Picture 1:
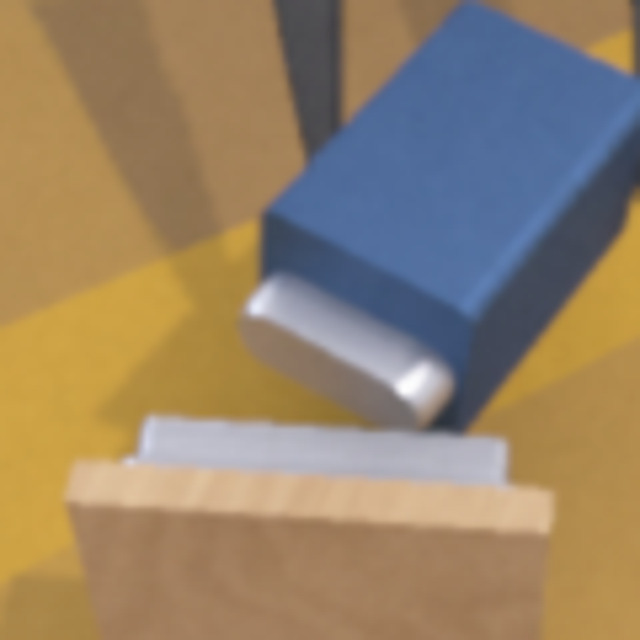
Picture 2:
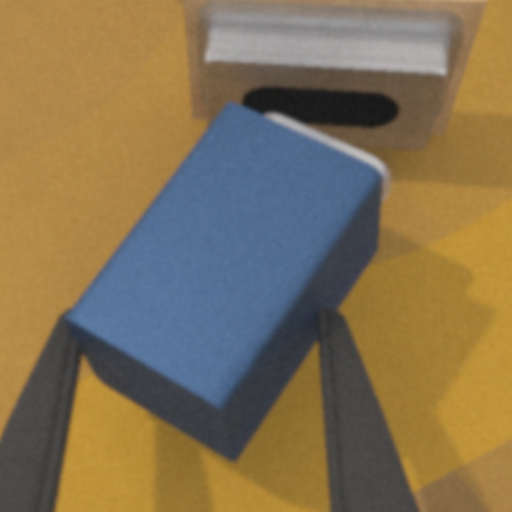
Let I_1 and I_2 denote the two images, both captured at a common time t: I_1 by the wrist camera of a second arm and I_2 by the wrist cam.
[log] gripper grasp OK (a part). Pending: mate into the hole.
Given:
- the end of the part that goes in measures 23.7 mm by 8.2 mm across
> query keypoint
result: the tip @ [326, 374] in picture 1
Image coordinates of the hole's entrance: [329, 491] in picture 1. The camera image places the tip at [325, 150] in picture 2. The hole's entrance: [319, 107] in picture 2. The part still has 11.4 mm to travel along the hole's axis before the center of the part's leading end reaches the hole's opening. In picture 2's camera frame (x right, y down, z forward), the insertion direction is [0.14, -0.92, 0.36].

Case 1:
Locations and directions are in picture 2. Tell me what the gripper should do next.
Swing the part's back end 27° right, pivoting on its tip. Turn it 6° clockwise, as seen from its back end. Shift the part 1.5 mm left and 5.2 mm farther from the camera. Then slide it straight in.
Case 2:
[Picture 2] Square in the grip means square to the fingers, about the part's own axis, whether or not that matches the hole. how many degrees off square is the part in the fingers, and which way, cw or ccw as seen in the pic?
6° ccw
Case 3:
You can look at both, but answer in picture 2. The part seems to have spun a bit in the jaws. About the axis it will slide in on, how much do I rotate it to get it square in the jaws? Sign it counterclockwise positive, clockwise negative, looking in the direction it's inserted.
-6°
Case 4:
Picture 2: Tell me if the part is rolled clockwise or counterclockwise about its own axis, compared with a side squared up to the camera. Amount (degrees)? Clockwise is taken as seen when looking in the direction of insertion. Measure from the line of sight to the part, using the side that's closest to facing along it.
20° counterclockwise
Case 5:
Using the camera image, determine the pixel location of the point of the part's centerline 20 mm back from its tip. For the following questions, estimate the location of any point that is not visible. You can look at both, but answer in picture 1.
[426, 257]
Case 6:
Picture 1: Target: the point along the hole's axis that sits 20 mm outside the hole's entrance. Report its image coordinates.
[349, 347]
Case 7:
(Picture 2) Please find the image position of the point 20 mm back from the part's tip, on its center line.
[253, 250]
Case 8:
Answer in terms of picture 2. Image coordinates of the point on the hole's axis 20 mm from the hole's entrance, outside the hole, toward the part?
[309, 216]
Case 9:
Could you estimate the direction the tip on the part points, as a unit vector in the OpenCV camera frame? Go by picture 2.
[0.57, -0.78, 0.25]
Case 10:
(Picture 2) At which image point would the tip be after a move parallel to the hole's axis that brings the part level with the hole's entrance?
[330, 87]
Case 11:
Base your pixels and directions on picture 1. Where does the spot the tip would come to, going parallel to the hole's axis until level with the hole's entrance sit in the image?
[314, 459]
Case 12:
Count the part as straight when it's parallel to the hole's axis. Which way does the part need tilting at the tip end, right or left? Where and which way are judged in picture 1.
Right
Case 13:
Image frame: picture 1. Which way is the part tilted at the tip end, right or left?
Left
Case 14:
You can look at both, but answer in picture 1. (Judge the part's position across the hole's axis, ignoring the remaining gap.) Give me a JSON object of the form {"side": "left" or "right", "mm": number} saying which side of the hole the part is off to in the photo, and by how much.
{"side": "left", "mm": 2.1}
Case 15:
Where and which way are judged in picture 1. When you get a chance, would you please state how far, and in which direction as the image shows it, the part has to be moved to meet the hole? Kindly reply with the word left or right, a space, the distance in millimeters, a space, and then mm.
right 2.1 mm
